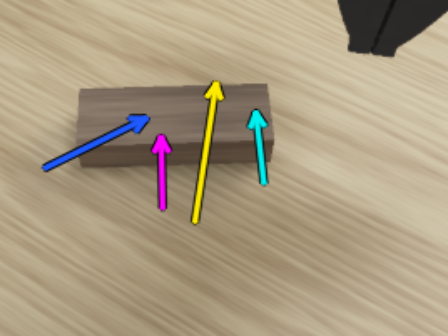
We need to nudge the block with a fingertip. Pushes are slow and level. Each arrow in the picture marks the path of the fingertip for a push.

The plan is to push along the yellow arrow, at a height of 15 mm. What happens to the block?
It slides, and turns counterclockwise by about 45° (seen from above).
